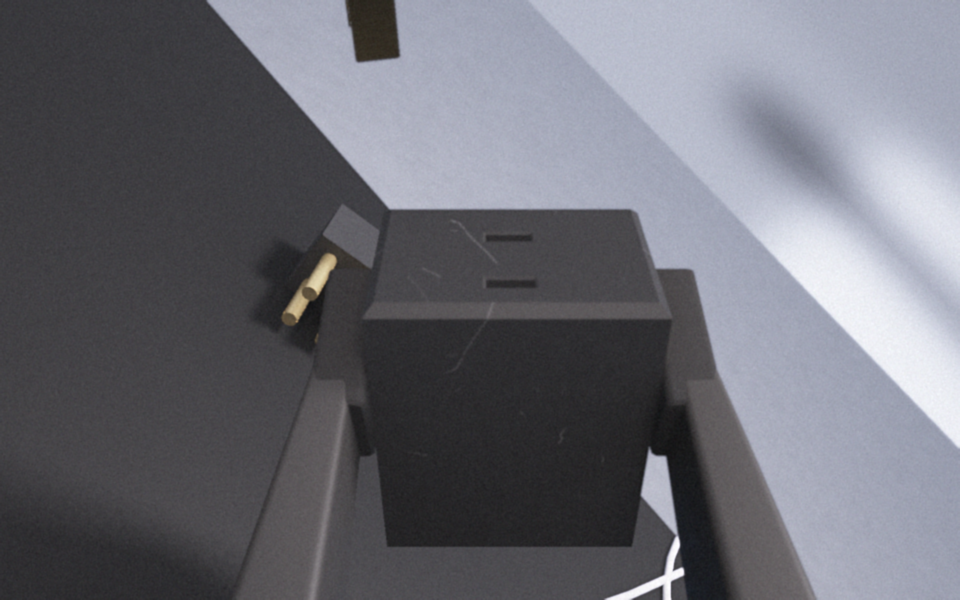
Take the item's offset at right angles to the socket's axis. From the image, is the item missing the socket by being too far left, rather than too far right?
Yes
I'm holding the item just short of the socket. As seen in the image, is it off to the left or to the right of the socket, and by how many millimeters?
To the left, 19.1 mm
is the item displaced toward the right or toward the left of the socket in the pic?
toward the left
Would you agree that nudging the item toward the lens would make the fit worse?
No
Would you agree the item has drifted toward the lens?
No
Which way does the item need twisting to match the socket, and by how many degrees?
Clockwise, 11.7°
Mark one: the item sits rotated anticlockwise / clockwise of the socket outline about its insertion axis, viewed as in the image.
anticlockwise
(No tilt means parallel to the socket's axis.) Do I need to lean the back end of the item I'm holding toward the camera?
No.
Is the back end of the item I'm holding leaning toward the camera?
Yes.
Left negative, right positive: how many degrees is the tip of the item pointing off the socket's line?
1.7°
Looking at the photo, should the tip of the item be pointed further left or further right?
It should be pointed further left.
